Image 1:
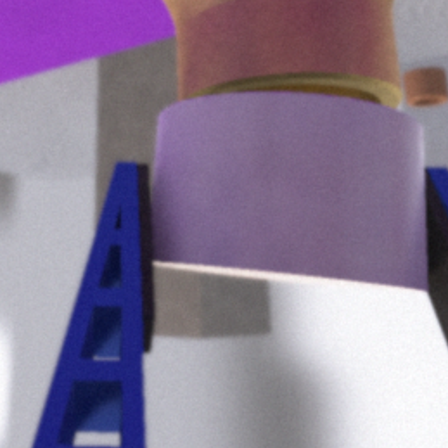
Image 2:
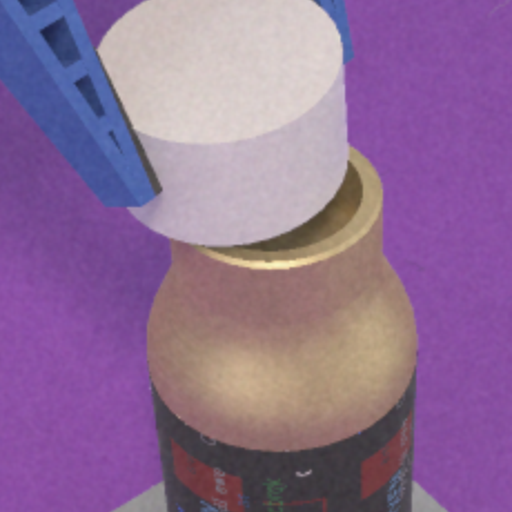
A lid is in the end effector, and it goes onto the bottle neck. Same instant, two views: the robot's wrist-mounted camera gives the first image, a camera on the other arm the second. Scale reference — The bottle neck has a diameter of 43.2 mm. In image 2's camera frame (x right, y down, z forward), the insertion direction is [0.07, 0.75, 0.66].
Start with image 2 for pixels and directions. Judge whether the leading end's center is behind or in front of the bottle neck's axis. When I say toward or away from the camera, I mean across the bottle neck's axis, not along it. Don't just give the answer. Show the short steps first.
Image 2: leading end at (230, 160), bottle neck at (273, 191)
Image 1: leading end at (283, 127), bottle neck at (286, 111)
Let g be the gap along the axis, d the offset away from image 2's camera, and s the offset to the right in image 2
s ≈ -8.1 mm
In image 2 it looks 6.5 mm out along the axis: 0.76 g + 0.65 d + 0.01 s = 6.5
In image 1 it looks 2.9 mm out along the axis: 0.96 g - 0.13 d + 0.23 s = 2.9
Solving: g = 5.5 mm, d = 3.7 mm
=> behind

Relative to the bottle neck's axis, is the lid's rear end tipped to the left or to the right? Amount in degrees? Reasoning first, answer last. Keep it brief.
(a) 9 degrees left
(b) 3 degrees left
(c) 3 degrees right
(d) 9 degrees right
Leading end at (230, 160)
20 mm back along its center line: (220, 84)
If it were straight, that would be at (224, 78)
The difference has a component of 4.6 px to the left
At about 5.29 px/mm, that's 4.6 / 5.29 = 0.9 mm
Its rear end leans asin(0.9 / 20) = 3° that way, so its leading end points to the right
=> b

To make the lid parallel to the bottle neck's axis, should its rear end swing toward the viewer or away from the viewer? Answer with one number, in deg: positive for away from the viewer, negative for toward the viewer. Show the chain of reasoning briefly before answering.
If it were straight, the lid would be seen about 51° from end-on
It's seen about 46° from end-on
Its rear end leans 51 - 46 = 5° toward the viewer, so its leading end points away from the viewer
=> +5
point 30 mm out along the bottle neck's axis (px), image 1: (297, 266)
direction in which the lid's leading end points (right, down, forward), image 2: [0.11, 0.69, 0.72]
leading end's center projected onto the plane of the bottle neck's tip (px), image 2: (232, 181)
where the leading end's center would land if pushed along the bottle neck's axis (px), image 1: (281, 99)
